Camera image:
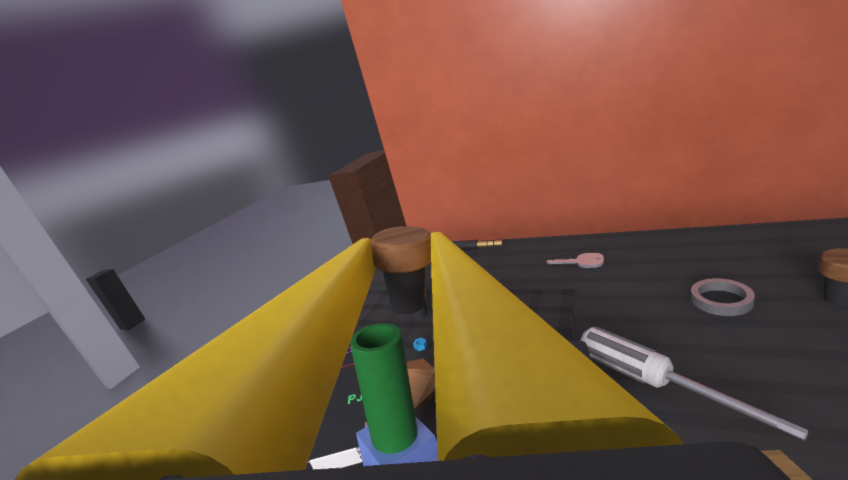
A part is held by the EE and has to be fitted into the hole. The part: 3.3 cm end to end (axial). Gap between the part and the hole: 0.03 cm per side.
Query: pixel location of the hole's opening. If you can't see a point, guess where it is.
(375, 336)
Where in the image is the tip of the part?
(407, 305)
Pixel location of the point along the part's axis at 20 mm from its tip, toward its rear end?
(403, 263)
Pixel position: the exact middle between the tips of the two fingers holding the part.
(402, 251)
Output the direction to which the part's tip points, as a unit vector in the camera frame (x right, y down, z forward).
[0.07, 0.94, 0.33]
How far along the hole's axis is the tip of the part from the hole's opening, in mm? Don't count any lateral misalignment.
15 mm
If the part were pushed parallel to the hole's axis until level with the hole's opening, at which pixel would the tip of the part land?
(412, 334)
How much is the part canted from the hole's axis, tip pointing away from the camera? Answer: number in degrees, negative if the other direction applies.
+1
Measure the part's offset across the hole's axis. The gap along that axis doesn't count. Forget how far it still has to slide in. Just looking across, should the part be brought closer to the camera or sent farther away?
farther away
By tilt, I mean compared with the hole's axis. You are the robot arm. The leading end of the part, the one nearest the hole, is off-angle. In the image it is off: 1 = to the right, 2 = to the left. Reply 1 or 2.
2
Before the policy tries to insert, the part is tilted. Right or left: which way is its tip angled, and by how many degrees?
Left, 3 degrees
